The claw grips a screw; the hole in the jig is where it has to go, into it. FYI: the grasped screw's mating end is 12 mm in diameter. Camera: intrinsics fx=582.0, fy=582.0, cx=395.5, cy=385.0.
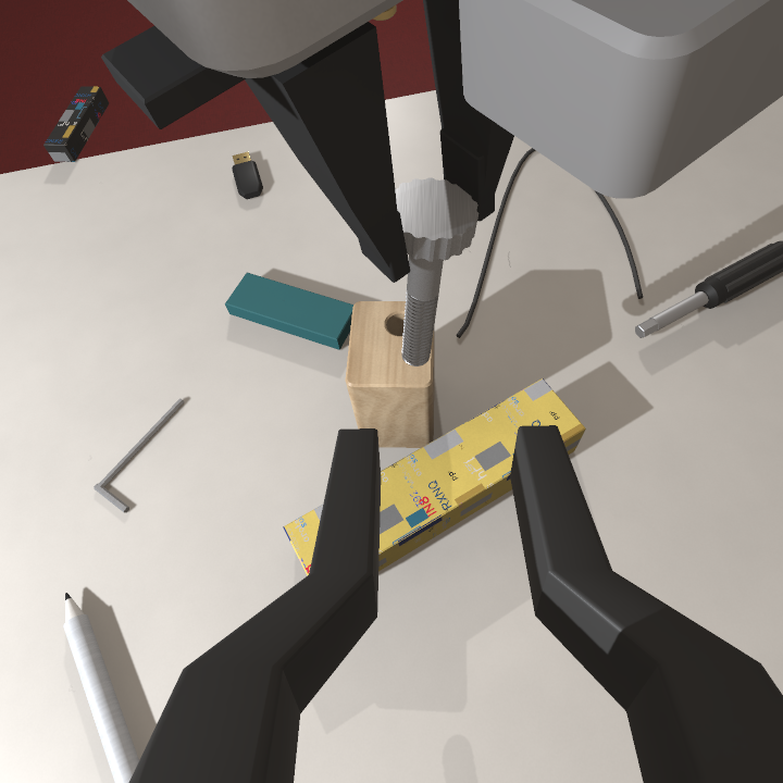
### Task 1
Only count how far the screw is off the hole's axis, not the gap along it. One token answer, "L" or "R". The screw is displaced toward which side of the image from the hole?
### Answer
R

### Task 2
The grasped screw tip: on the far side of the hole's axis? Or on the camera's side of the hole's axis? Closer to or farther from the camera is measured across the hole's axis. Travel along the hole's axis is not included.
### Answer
camera's side

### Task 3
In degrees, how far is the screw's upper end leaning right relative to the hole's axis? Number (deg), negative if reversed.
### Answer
6

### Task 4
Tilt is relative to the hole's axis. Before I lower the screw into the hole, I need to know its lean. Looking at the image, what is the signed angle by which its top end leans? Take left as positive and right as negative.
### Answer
-6°

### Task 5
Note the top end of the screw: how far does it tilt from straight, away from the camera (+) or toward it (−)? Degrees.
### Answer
3°

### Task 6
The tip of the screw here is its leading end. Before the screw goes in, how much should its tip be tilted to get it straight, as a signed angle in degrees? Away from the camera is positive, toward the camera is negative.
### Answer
+3°
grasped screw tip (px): (415, 355)
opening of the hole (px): (400, 323)
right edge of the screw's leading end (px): (429, 355)
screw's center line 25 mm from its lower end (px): (420, 315)
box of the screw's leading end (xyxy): [401, 344, 429, 366]
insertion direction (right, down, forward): [0.06, 0.50, 0.86]
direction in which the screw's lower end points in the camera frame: [-0.04, 0.56, 0.83]
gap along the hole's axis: 11.1 mm
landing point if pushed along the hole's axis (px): (416, 369)
